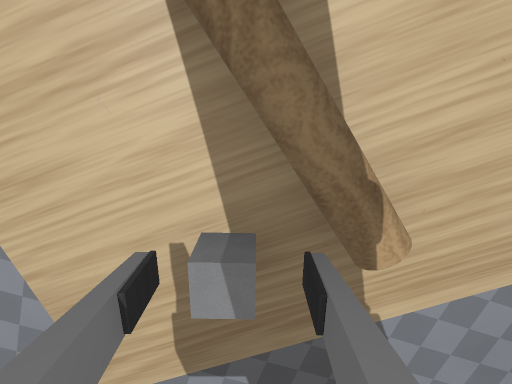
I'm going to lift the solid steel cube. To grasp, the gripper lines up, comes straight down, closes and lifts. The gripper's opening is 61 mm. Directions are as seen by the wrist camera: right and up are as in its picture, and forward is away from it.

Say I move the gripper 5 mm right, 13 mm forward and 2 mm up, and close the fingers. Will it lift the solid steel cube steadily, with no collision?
Yes.

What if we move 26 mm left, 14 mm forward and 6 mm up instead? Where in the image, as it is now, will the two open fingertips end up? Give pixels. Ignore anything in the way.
[115, 245] and [243, 246]
